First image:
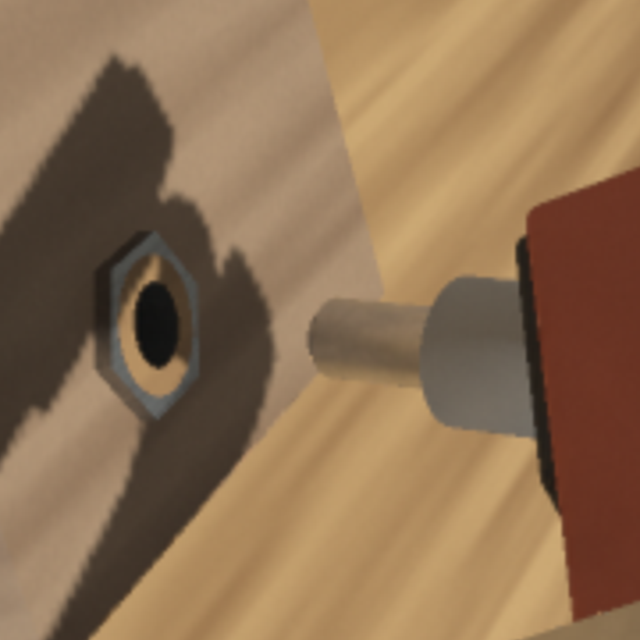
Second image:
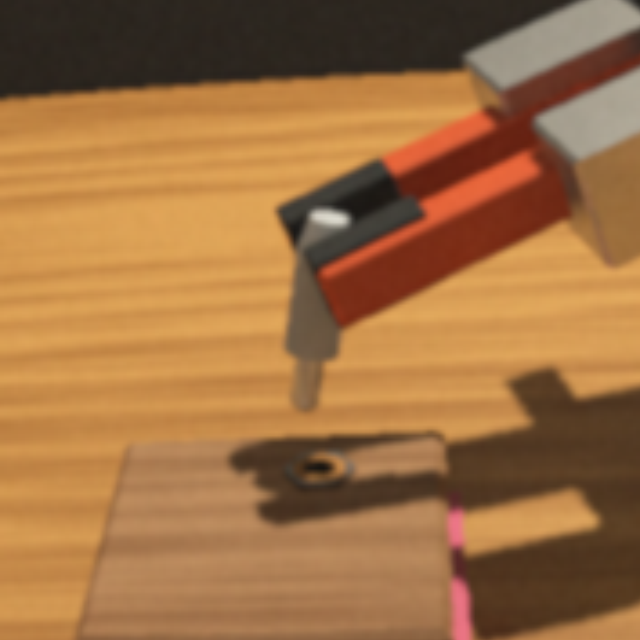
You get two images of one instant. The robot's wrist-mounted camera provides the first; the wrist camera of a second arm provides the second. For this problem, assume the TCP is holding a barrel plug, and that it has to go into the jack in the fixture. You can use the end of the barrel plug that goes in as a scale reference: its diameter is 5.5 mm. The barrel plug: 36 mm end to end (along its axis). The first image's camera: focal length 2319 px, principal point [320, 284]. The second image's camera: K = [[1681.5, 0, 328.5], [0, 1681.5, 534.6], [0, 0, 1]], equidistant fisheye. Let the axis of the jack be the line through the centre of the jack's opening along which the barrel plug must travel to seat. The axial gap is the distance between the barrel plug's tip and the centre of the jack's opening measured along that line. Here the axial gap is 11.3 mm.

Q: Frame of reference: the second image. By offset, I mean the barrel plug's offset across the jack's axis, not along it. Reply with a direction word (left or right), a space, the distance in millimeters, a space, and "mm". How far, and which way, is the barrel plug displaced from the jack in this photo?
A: left 2 mm
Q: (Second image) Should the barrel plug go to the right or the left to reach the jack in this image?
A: The right
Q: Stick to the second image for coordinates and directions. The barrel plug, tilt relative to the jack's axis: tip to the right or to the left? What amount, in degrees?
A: 11.1° left
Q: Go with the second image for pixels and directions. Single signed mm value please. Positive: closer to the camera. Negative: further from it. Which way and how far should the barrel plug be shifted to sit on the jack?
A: 3
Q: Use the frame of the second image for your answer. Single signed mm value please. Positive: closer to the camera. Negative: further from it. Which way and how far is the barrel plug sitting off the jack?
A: -3
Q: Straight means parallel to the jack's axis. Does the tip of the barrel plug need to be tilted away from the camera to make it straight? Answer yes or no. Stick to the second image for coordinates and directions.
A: yes
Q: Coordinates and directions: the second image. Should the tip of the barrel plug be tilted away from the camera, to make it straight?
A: Yes
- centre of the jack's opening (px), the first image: [156, 325]
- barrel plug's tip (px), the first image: [324, 336]
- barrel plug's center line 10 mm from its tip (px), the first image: [448, 350]
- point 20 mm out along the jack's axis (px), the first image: [418, 307]
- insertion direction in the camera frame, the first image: [-0.89, 0.06, 0.46]
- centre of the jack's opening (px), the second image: [319, 467]
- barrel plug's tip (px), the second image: [303, 406]
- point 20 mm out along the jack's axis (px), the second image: [312, 370]
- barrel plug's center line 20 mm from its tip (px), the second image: [317, 304]
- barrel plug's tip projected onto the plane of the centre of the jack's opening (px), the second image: [307, 461]
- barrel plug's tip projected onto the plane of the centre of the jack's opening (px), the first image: [180, 345]
